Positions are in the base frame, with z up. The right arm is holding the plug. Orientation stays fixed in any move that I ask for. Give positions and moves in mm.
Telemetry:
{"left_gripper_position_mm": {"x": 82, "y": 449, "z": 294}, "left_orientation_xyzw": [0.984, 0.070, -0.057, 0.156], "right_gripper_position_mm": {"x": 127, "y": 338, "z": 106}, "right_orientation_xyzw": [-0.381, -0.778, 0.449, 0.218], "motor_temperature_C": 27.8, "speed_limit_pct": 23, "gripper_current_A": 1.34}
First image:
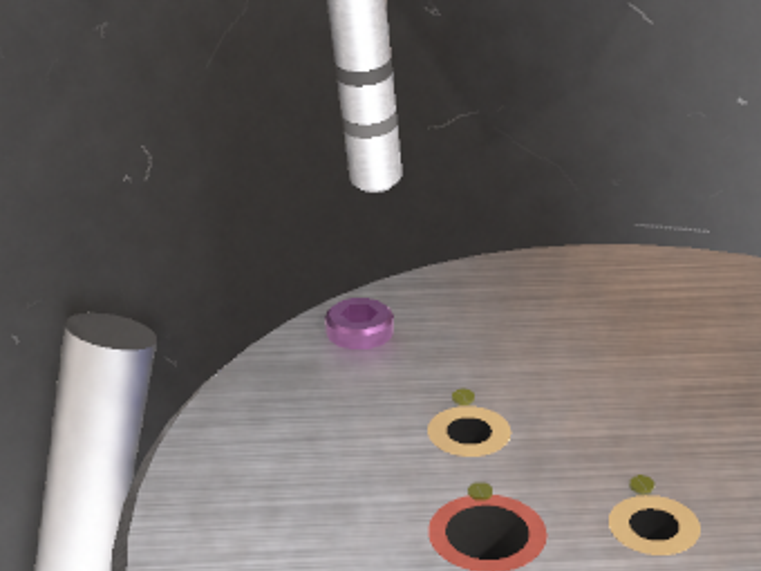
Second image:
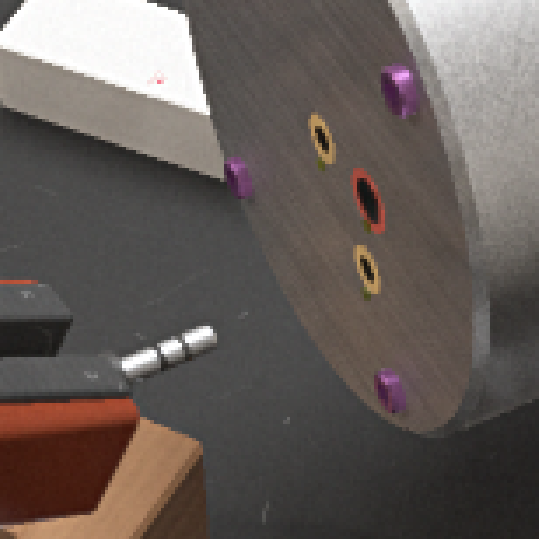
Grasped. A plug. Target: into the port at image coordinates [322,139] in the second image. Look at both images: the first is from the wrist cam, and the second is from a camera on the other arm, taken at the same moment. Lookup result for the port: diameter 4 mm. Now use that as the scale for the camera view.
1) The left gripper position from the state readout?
{"x": 82, "y": 449, "z": 294}

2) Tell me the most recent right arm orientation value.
[-0.381, -0.778, 0.449, 0.218]
